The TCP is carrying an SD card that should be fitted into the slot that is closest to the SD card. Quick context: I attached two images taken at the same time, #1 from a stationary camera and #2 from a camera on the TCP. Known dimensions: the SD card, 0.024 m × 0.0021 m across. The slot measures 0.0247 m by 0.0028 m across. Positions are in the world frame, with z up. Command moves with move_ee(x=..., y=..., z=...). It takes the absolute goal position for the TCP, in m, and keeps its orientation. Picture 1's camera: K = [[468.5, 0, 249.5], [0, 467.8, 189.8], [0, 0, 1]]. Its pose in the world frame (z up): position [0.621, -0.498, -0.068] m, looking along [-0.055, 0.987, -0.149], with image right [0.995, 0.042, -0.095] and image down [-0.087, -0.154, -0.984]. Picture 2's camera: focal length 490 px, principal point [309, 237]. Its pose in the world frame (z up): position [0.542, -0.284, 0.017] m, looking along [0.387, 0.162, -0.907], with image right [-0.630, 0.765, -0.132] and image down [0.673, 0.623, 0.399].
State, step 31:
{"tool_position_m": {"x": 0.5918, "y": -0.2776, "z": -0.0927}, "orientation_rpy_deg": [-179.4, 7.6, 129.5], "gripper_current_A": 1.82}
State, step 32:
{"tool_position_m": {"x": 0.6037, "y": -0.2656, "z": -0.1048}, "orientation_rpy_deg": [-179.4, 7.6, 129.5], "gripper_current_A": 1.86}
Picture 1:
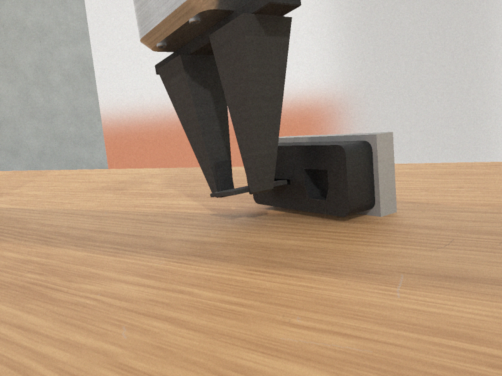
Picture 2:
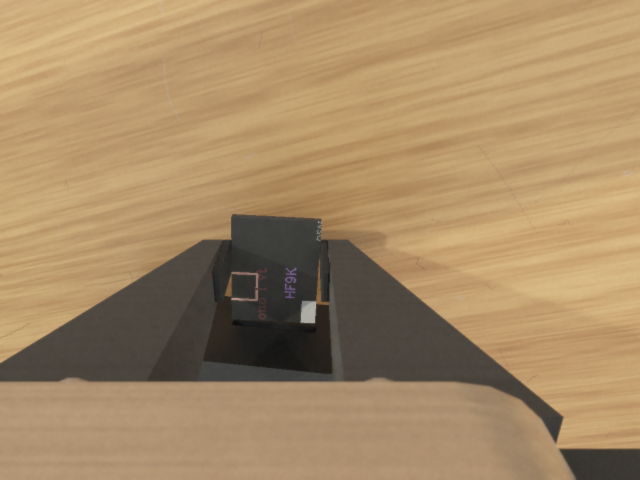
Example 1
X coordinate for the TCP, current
0.6037 m
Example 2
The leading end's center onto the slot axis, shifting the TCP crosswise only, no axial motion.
move_ee(x=0.6035, y=-0.2654, z=-0.1037)
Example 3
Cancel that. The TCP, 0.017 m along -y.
move_ee(x=0.6037, y=-0.2826, z=-0.1048)
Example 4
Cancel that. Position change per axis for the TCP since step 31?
{"x": 0.0119, "y": 0.0120, "z": -0.0121}
